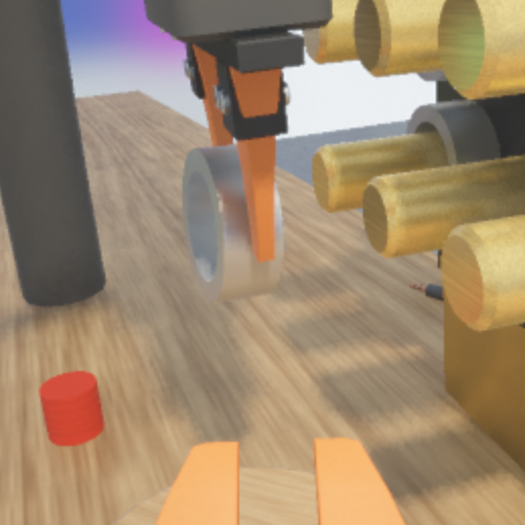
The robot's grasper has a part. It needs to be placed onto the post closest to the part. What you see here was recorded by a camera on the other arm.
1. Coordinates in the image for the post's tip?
(374, 218)
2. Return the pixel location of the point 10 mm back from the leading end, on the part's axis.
(224, 223)
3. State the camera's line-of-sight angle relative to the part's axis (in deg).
72
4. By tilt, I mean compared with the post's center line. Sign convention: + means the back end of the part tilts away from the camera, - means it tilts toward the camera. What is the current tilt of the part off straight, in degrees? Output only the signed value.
-7
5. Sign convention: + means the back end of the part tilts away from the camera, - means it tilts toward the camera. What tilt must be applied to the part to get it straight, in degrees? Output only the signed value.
+7
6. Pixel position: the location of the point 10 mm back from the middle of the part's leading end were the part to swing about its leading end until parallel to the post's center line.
(224, 224)
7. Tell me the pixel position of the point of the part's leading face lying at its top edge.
(247, 144)
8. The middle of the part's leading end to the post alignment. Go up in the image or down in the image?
down
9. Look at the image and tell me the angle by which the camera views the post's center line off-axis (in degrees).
70
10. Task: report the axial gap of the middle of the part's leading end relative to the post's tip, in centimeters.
3.3
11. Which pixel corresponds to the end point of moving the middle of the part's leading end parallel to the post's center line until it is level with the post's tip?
(361, 203)
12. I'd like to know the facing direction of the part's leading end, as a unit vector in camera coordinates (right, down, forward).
[0.93, -0.12, 0.34]
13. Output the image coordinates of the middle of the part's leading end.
(257, 219)
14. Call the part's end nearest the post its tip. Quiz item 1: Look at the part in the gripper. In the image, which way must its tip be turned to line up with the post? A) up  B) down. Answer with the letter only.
A
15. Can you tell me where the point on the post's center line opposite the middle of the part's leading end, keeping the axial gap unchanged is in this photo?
(266, 236)
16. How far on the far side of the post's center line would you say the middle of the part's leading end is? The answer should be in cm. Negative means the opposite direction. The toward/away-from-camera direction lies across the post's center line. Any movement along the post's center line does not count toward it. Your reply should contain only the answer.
0.9
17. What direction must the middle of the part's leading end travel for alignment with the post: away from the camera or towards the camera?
towards
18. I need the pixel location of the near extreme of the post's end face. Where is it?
(387, 217)
